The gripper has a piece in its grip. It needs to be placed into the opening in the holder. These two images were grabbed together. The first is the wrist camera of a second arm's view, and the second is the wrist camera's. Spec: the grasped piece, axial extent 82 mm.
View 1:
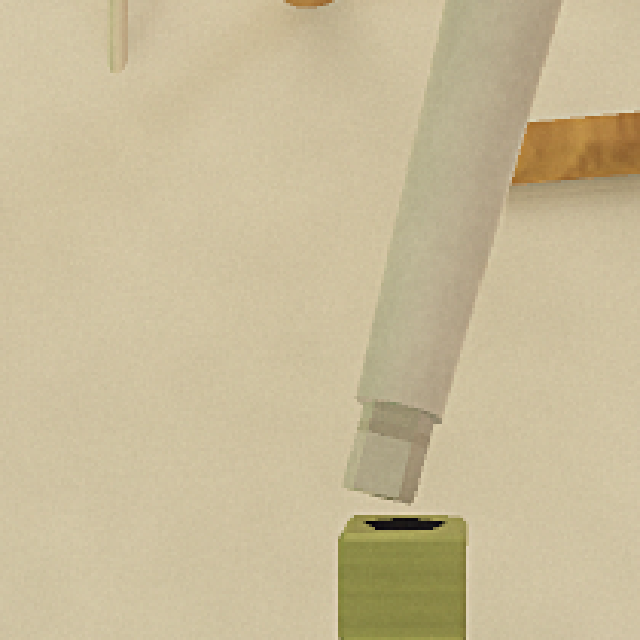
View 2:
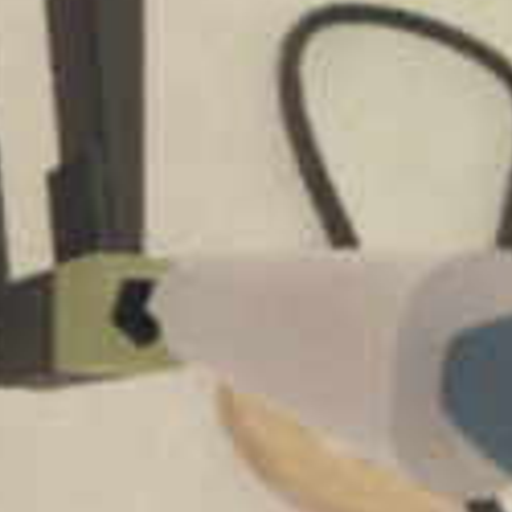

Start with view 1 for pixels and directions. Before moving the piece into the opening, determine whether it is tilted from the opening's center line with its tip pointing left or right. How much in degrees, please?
left, 14.2°
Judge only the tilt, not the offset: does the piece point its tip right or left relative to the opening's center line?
left
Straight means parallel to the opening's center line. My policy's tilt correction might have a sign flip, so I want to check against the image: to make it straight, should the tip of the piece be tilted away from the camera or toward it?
The tip should be tilted away from the camera.
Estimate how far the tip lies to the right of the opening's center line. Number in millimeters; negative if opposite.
-2
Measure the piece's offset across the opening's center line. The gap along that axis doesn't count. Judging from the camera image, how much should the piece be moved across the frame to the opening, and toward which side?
2 mm toward the right
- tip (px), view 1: (376, 495)
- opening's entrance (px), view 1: (405, 524)
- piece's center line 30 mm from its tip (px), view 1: (485, 73)
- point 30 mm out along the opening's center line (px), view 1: (406, 71)
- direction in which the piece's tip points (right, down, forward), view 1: [-0.24, 0.96, -0.13]
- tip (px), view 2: (177, 301)
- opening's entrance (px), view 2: (142, 311)
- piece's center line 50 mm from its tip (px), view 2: (485, 378)
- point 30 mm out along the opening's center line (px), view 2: (390, 253)
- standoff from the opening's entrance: 2 mm
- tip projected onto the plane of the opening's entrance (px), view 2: (163, 304)
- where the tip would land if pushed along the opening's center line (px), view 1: (376, 525)
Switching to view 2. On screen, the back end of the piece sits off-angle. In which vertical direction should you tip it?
Up
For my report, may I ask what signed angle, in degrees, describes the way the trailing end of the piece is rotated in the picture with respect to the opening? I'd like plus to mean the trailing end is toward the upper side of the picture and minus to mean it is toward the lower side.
-7.8°
